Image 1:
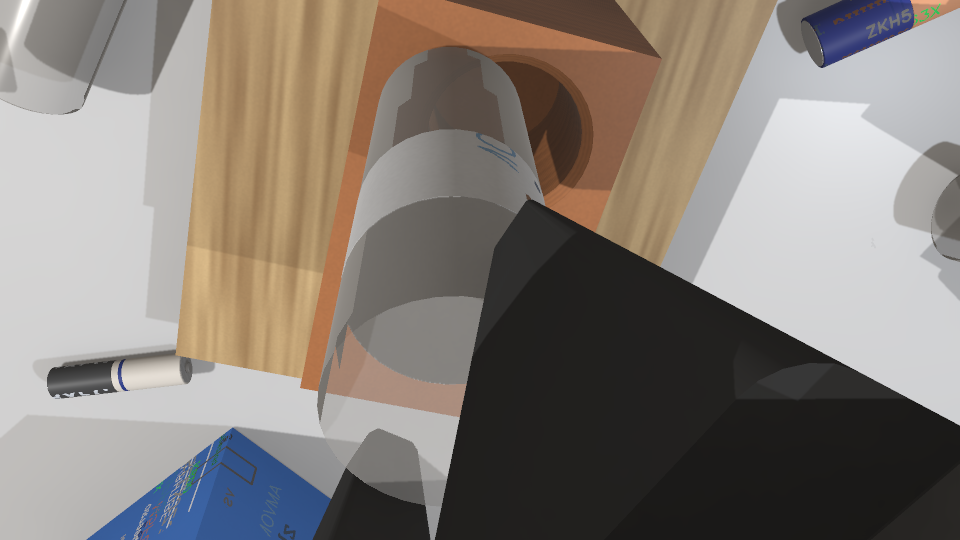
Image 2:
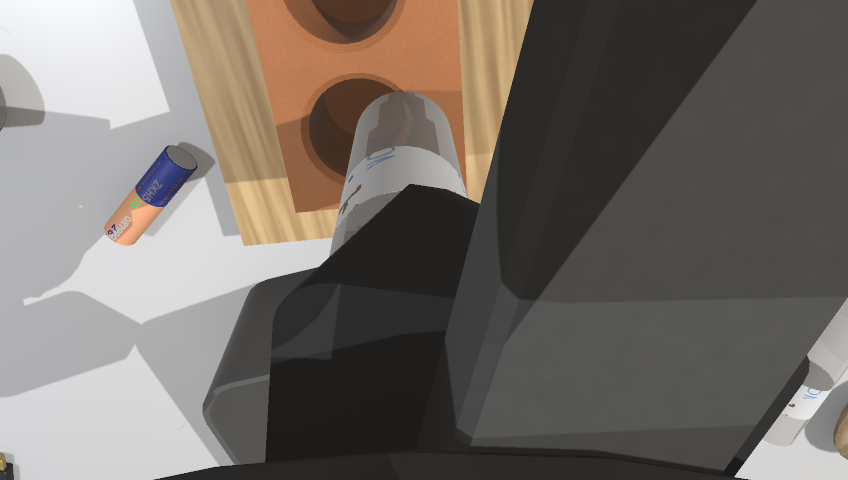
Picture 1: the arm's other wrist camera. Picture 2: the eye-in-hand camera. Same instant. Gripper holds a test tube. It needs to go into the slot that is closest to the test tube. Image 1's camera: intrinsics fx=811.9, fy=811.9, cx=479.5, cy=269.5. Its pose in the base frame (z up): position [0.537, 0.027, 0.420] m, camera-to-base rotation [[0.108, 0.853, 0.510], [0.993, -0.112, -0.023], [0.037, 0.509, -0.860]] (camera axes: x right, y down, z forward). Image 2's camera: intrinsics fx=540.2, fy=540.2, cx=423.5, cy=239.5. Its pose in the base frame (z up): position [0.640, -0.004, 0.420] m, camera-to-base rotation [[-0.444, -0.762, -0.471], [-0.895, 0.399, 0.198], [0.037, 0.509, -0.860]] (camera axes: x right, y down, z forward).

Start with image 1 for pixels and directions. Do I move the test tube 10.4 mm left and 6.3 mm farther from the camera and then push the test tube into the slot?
No. That move goes the wrong way. Move the test tube 10.4 mm right and 6.3 mm farther from the camera. Then guide it straight in.
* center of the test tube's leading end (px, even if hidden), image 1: (449, 116)
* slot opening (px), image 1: (505, 141)
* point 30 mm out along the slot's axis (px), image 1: (517, 209)
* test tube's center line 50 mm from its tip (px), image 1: (451, 239)
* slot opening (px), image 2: (361, 134)
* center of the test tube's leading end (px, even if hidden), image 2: (403, 137)
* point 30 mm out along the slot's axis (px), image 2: (354, 176)
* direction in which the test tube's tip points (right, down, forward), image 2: [-0.04, -0.51, 0.86]
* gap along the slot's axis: 0.2 mm
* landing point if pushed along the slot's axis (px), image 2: (403, 137)
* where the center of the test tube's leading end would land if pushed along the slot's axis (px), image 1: (449, 116)
